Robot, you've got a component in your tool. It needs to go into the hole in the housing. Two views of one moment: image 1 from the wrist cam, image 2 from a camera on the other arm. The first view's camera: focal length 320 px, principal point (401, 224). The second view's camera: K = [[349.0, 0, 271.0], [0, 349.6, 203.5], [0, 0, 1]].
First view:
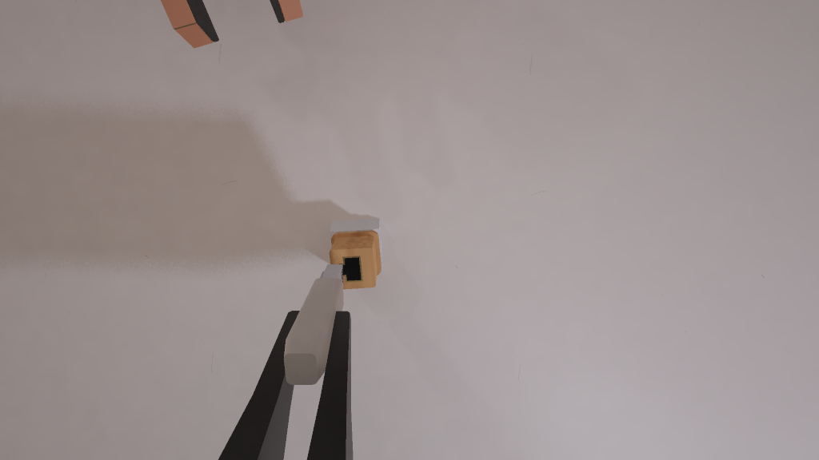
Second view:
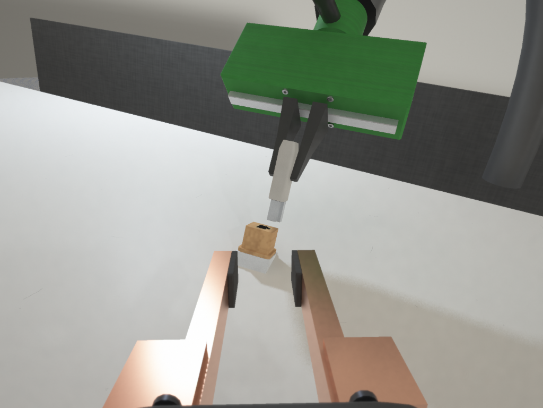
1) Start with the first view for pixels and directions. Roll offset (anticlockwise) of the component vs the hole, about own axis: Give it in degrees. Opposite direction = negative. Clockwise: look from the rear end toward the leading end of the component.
-5
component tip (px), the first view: (335, 275)
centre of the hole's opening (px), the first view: (352, 269)
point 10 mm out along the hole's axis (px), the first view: (350, 279)
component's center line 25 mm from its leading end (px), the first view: (324, 306)
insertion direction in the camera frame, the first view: [-0.02, -0.31, 0.95]
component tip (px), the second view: (273, 220)
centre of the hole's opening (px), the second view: (262, 227)
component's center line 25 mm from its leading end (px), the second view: (281, 186)
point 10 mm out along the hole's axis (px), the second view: (265, 213)
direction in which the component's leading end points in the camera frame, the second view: [-0.21, 0.97, 0.13]
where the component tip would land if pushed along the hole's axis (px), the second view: (271, 229)
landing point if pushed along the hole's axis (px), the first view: (338, 268)
